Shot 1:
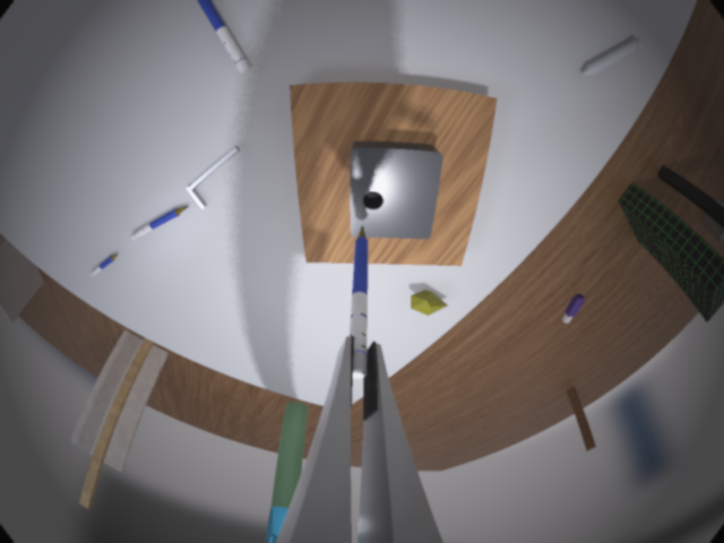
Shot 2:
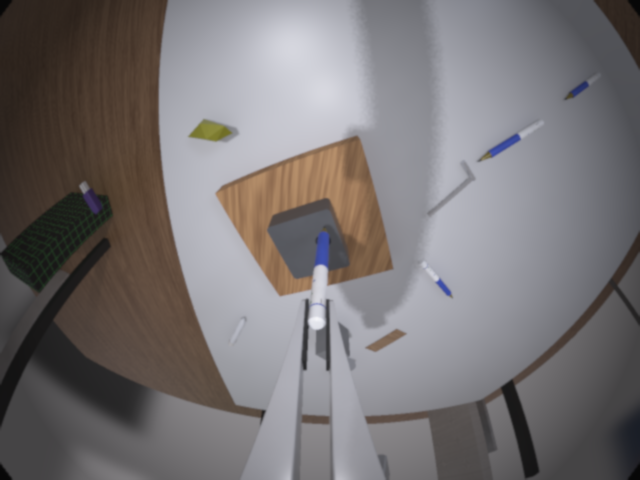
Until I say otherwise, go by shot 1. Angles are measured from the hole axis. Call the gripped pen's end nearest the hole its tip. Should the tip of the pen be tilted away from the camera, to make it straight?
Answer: Yes
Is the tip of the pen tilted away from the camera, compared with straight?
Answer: No
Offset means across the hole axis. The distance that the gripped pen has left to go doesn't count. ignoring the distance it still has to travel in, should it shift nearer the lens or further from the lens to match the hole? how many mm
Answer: nearer the lens, 17.3 mm
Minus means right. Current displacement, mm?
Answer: 7.9 mm
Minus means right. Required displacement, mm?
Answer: -7.9 mm
